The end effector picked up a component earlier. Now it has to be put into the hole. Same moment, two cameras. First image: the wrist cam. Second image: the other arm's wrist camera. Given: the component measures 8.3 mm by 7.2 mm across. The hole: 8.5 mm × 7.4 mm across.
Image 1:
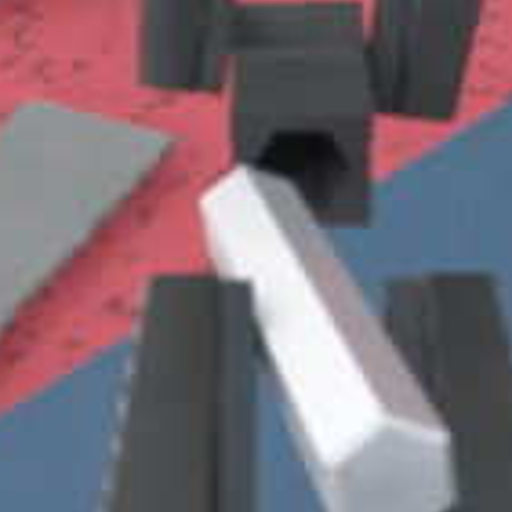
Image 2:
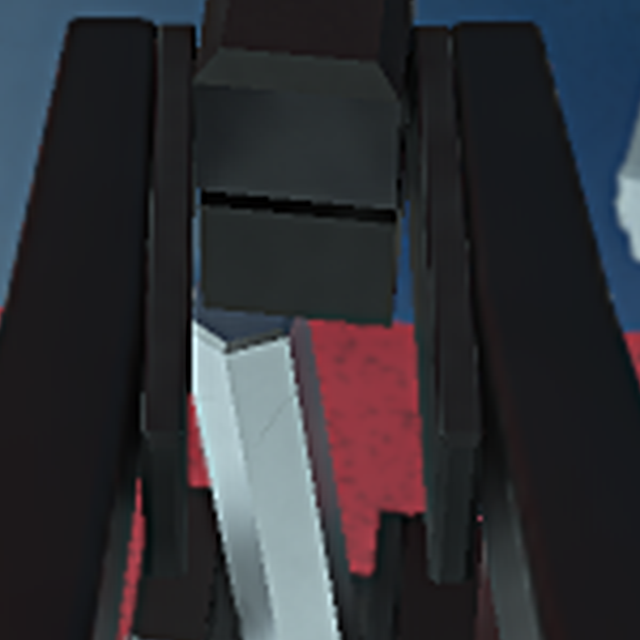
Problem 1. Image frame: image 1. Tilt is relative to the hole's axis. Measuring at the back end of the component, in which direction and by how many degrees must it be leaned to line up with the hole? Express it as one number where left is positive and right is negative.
+8.6°
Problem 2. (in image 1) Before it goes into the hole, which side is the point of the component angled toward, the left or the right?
It's angled toward the left.
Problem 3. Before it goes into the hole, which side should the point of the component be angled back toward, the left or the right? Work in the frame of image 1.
It should be angled back toward the right.
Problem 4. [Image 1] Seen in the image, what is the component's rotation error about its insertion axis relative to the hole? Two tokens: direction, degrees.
clockwise 22.6
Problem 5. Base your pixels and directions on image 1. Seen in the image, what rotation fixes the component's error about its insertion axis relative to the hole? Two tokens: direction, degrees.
anticlockwise 22.6
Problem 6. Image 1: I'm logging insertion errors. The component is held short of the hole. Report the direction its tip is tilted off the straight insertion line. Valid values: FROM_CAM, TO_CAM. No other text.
FROM_CAM
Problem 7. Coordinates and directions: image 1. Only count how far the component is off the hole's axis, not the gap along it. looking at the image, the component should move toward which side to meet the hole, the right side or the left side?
the right side
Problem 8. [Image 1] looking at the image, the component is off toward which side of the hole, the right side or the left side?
the left side
